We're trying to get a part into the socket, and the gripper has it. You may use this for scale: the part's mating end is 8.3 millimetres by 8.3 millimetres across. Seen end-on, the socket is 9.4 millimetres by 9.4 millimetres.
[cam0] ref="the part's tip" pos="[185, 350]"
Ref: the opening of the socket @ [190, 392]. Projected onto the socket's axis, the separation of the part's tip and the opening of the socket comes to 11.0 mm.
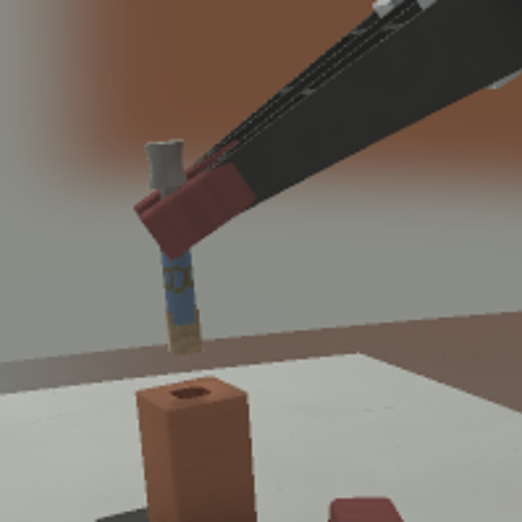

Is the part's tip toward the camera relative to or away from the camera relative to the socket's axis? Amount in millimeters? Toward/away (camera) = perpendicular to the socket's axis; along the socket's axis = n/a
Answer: Unclear from this view: somewhere between 8 mm toward and 3 mm away. A closer look or another angle would help.
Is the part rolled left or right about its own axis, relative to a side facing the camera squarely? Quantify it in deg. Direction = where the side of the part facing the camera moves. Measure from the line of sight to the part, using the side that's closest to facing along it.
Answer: Can't tell exactly from this view: somewhere between 25 degrees left and 13 degrees right. A closer look or another angle would help.
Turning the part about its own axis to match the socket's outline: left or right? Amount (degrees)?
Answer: Unclear from this view: probably between 15 degrees left and 24 degrees right. A closer look or another angle would help.
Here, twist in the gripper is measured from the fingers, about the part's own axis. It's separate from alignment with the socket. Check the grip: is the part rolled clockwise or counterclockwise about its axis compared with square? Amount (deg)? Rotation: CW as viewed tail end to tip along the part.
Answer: Unclear from this view: probably between 6 degrees clockwise and 33 degrees counterclockwise. I'd look again from closer, or from another side.
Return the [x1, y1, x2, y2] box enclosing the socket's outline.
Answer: [167, 385, 214, 400]
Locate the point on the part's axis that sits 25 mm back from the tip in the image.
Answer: [176, 256]
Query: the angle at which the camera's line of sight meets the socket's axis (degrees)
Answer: 74
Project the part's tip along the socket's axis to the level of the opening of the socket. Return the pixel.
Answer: [189, 391]
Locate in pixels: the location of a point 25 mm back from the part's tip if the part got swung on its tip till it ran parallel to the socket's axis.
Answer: [176, 256]
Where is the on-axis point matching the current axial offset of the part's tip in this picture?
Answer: [186, 351]
